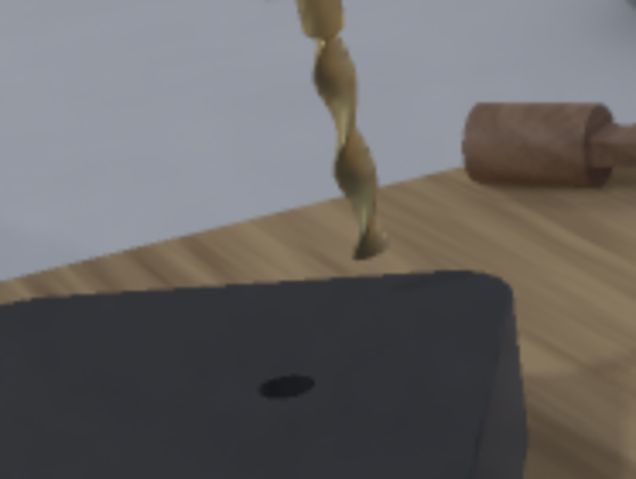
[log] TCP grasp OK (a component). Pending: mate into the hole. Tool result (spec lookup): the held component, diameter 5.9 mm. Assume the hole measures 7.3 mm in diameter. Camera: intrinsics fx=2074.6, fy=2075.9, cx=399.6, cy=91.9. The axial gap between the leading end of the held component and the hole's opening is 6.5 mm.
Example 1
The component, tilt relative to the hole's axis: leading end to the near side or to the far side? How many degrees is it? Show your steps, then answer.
If it were straight, the component would be seen about 71° from end-on
It's seen about 58° from end-on
Its rear end leans 71 - 58 = 13° to the near side, so its leading end points to the far side
Answer: far side, 13 deg
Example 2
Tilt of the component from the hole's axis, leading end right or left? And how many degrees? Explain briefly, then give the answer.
Leading end at [371, 252]
30 mm back along its center line: [331, 63]
If it were straight, that would be at [345, 43]
The difference has a component of 17.3 px left
At about 7.47 px/mm, that's 17.3 / 7.47 = 2.3 mm
Its rear end leans asin(2.3 / 30) = 4° that way, so its leading end points right
Answer: right, 4 deg
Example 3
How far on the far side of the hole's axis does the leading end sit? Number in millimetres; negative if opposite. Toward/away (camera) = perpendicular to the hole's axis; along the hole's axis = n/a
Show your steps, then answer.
Leading end at [371, 252], hole at [286, 386]
Gap along the axis ≈ 6.5 mm
Pushed straight in, it lands at [377, 296]
Its miss has a component of 77.3 px to the far side
Scale that way ≈ 2.68 px/mm
Offset = 77.3 / 2.68 = 28.8 mm
Answer: 28.8
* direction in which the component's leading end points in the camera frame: [0.17, 0.87, 0.46]
